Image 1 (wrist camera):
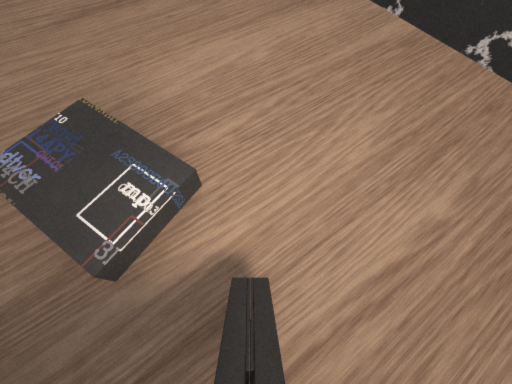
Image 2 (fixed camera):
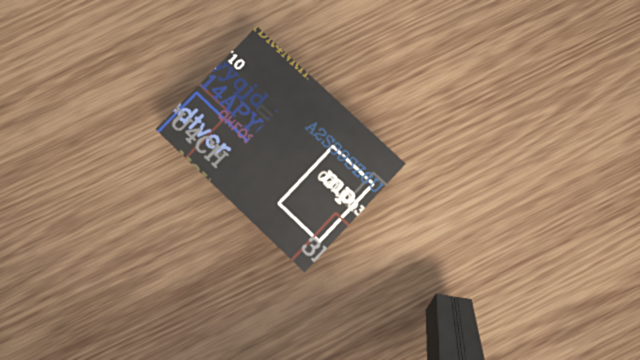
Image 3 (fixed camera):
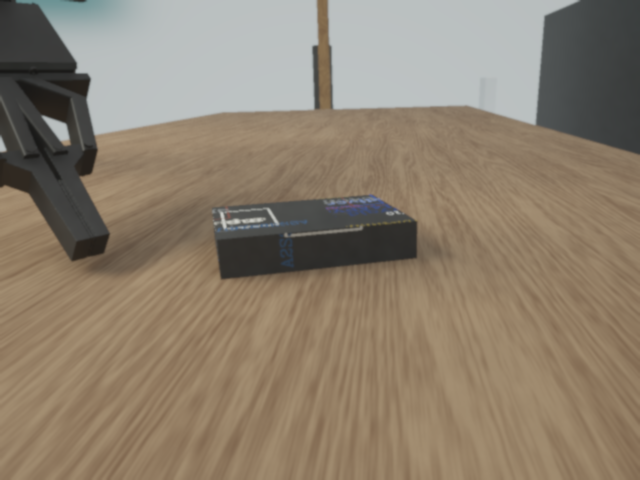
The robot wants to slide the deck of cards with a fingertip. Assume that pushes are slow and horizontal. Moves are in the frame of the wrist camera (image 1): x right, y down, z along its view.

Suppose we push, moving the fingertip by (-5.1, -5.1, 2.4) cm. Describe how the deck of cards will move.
It slides, and turns counterclockwise by about 15° (seen from above).

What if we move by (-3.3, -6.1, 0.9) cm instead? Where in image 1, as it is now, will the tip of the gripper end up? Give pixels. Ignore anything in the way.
(180, 153)

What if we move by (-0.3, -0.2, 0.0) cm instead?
(244, 285)
